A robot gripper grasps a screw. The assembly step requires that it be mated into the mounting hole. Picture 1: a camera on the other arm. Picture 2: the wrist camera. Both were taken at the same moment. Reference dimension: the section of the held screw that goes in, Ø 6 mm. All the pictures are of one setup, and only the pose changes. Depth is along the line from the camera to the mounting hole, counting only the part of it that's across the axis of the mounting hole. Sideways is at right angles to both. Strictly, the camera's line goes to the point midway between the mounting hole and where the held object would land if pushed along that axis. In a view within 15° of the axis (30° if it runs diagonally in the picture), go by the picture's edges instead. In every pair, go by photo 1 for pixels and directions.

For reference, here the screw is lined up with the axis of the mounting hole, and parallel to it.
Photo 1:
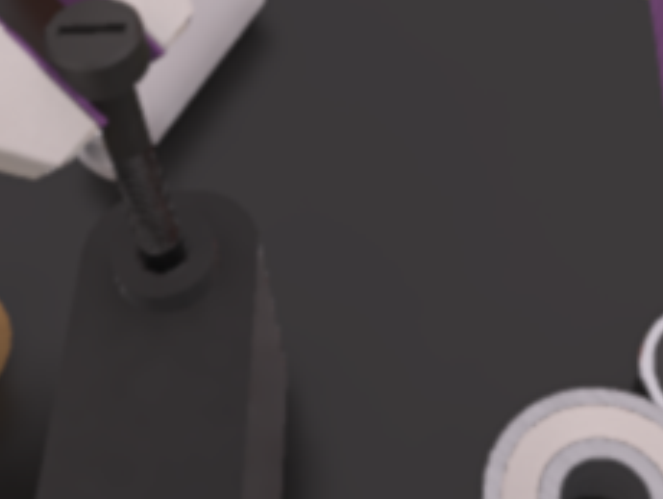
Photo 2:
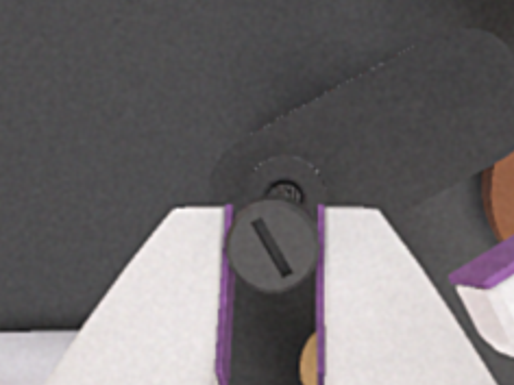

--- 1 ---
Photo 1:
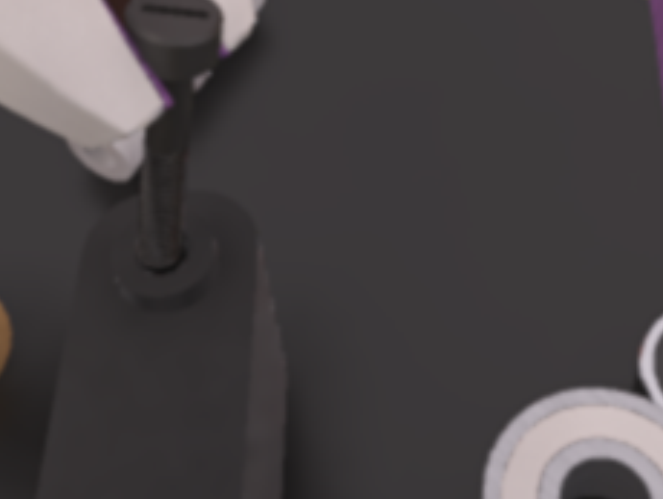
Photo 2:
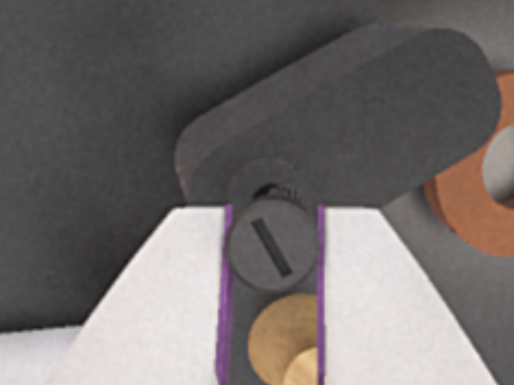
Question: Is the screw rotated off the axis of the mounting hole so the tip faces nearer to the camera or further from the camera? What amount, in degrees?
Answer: Nearer, 4 degrees
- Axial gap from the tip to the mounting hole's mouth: 2.8 mm
